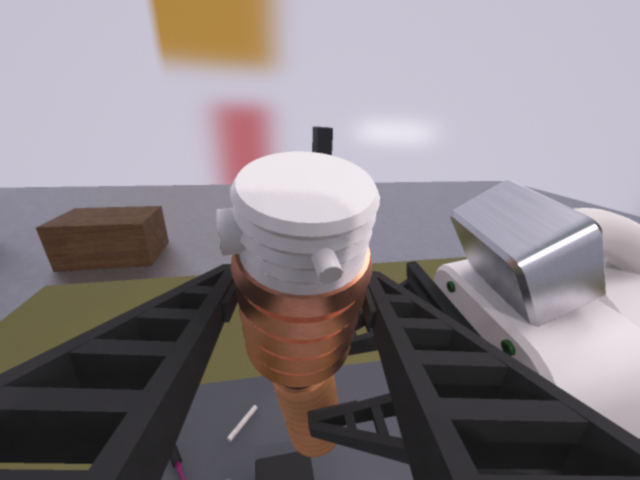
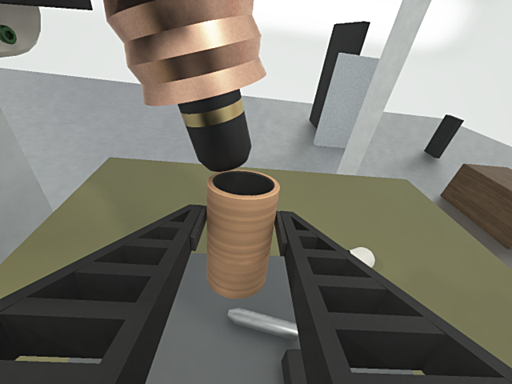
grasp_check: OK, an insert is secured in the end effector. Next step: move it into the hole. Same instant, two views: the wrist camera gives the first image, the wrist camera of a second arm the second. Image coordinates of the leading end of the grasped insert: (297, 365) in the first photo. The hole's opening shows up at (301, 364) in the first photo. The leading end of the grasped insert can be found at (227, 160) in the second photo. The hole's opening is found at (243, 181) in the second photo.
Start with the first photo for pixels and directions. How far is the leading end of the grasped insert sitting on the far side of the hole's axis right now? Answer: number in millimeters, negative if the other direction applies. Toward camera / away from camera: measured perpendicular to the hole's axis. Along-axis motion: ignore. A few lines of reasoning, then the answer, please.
The first photo: tip at (297, 365), hole at (301, 364)
The second photo: tip at (227, 160), hole at (243, 181)
Let g be the gap along the axis, d the offset away from the first photo's camera, and s the offset to the right in the first photo
s ≈ -1.4 mm
In the first photo it looks 0.1 mm out along the axis: 0.66 g + 0.75 d + 0.01 s = 0.1
In the second photo it looks 6.2 mm out along the axis: 0.92 g + 0.05 d - 0.38 s = 6.2
Solving: g = 6.5 mm, d = -5.5 mm
Answer: -5.5
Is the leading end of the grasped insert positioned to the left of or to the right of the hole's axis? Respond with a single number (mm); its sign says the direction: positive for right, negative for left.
-1.4
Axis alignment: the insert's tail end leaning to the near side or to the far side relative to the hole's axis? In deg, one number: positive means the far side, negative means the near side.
-17
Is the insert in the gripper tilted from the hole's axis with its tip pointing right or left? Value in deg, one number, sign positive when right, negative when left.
-8
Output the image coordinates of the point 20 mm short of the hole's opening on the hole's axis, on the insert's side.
(291, 325)
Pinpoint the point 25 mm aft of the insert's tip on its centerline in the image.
(299, 326)
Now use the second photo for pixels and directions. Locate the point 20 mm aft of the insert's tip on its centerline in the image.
(208, 93)
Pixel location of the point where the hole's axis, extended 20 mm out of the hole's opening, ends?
(248, 117)
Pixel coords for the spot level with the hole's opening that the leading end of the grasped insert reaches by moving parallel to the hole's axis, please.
(226, 179)
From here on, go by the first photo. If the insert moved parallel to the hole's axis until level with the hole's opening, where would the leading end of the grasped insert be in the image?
(300, 378)
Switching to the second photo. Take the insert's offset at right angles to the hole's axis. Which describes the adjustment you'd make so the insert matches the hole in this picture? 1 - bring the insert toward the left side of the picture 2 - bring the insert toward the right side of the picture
2
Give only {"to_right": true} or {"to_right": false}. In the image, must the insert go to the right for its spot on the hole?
{"to_right": true}
